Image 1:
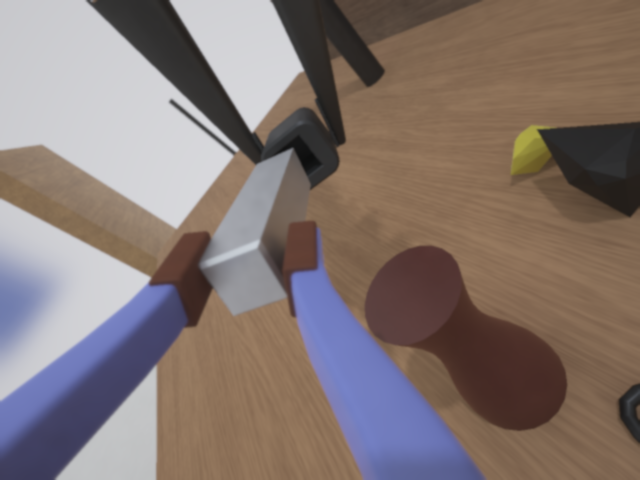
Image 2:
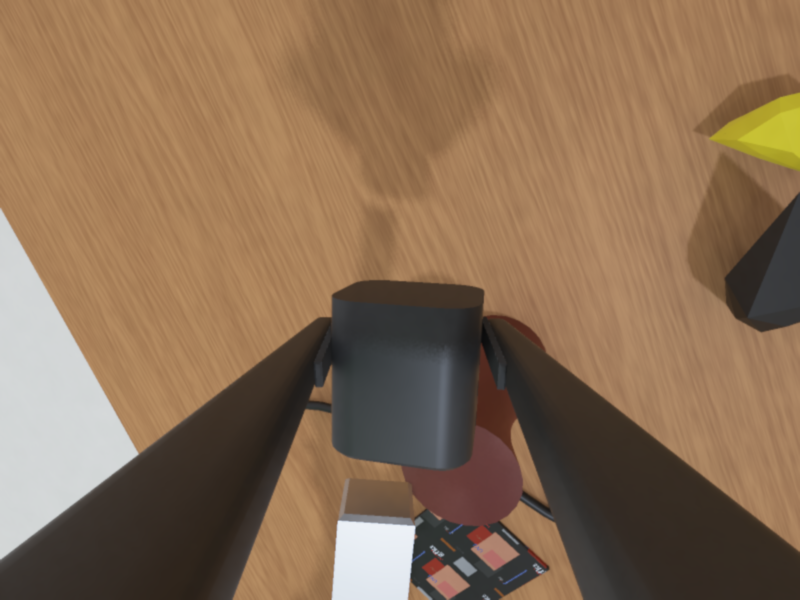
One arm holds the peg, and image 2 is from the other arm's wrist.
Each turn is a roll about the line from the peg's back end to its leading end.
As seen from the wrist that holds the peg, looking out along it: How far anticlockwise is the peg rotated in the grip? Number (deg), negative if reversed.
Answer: 18
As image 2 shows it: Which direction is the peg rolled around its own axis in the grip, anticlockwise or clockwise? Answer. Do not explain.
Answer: clockwise
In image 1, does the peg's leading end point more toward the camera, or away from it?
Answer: away
